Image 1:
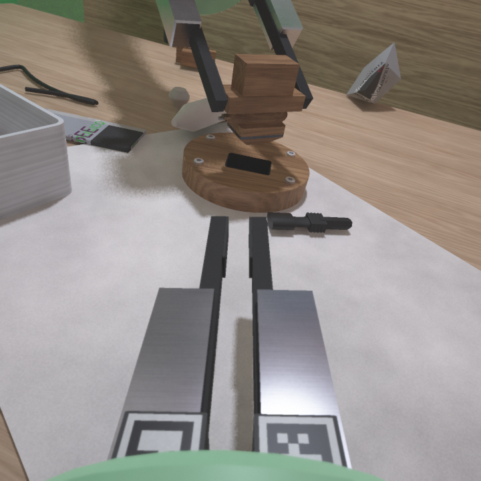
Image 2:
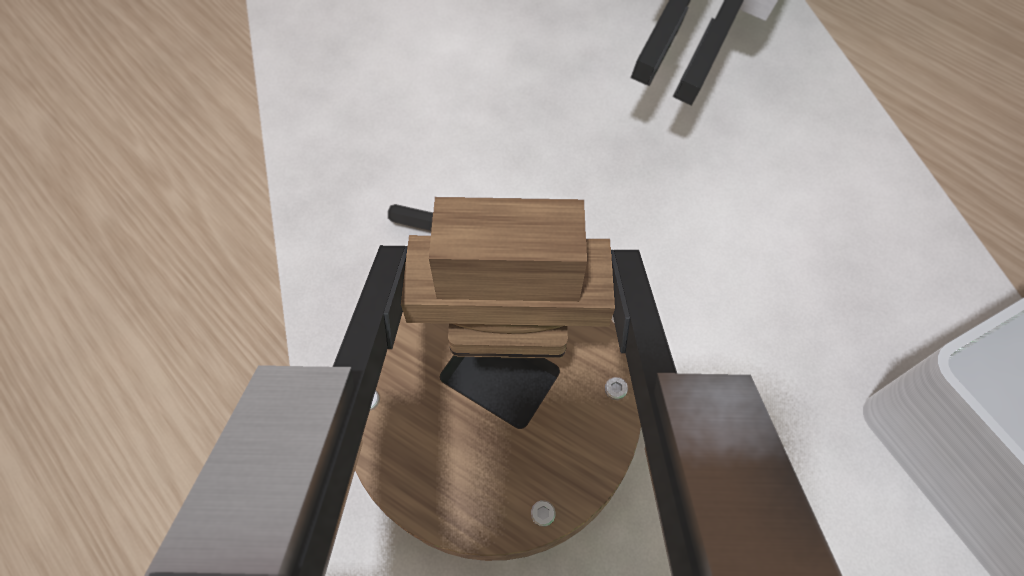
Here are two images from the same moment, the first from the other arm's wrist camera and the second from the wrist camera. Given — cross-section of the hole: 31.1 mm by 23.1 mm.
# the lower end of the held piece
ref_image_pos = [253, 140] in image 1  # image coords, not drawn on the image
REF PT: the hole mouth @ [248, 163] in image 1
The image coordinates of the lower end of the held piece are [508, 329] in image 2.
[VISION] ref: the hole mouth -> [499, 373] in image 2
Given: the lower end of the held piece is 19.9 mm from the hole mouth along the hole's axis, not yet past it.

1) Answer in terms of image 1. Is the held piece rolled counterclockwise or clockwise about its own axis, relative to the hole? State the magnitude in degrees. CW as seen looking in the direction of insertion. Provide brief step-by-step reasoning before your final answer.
Across its tip, its midline runs from [242, 141] to [263, 139]
Matched to the hole, that would run from [242, 138] to [264, 142]
So it's rolled about 31° counterclockwise
Final answer: 31 degrees counterclockwise
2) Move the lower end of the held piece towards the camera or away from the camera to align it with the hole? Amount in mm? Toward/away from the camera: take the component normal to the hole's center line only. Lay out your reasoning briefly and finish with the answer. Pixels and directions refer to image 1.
Image 1: tip at [253, 140], hole at [248, 163]
Image 2: tip at [508, 329], hole at [499, 373]
Let g be the gap along the axis, d the offset away from image 1's camera, and s the offset to the right in image 1
s ≈ 0.0 mm
In image 1 it looks 15.0 mm out along the axis: 0.9 g + 0.43 d = 15.0
In image 2 it looks 11.7 mm out along the axis: 0.35 g - 0.72 d + 0.6 s = 11.7
Solving: g = 19.8 mm, d = -6.6 mm
Final answer: 6.6 mm away
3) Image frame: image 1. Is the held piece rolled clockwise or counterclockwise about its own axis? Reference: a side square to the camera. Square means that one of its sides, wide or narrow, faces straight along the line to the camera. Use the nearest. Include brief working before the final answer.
Across its tip, its midline runs from [242, 141] to [263, 139]
Square to the camera, that would run from [241, 138] to [264, 142]
So it's rolled about 30° counterclockwise
Final answer: counterclockwise
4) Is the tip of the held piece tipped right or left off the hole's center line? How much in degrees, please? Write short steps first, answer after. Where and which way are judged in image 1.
Tip at [253, 140]
30 mm back along its center line: [261, 93]
If it were straight, that would be at [262, 93]
The difference has a component of 0.8 px left
At about 1.68 px/mm, that's 0.8 / 1.68 = 0.5 mm
Its tail end leans asin(0.5 / 30) = 1° that way, so its tip points right
Final answer: 1 degree right
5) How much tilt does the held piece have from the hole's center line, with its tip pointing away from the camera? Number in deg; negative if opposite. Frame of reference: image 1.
+3
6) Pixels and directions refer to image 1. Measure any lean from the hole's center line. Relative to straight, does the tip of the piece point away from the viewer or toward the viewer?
away
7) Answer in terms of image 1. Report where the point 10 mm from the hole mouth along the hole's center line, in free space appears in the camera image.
[251, 150]
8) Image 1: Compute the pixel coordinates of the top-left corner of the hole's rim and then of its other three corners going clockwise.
[229, 152], [271, 161], [269, 175], [224, 166]
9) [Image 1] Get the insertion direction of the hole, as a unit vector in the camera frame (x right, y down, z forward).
[-0.16, 0.78, 0.60]
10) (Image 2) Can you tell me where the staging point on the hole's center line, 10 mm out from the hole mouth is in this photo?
[497, 361]
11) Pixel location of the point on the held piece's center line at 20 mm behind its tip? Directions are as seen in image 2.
[508, 295]
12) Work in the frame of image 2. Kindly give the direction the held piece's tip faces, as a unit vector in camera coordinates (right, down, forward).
[0.00, 0.50, 0.87]
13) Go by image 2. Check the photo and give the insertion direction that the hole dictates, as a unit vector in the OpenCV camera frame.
[0.04, 0.46, 0.89]
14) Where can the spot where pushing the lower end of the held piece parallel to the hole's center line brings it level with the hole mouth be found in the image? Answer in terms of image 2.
[511, 355]
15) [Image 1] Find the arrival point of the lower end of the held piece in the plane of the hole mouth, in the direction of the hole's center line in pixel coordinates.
[247, 167]
